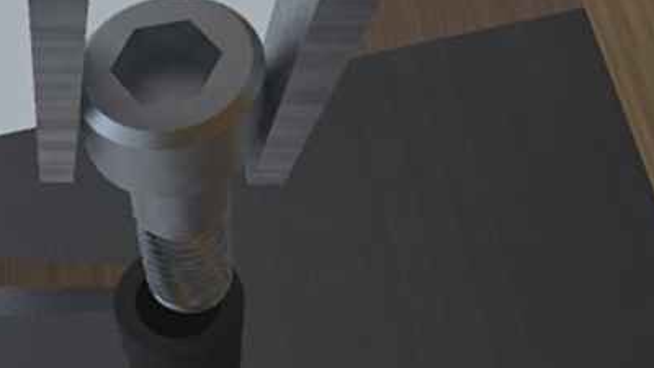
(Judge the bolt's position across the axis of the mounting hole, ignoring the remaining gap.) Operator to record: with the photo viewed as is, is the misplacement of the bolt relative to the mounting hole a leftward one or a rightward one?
Rightward

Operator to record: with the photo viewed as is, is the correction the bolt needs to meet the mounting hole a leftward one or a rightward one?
Leftward

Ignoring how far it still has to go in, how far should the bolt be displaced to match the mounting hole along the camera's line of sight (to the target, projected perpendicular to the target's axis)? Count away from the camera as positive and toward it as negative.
-0.7 mm

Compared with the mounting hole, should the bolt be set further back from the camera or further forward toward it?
Further forward

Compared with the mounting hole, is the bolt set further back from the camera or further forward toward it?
Further back
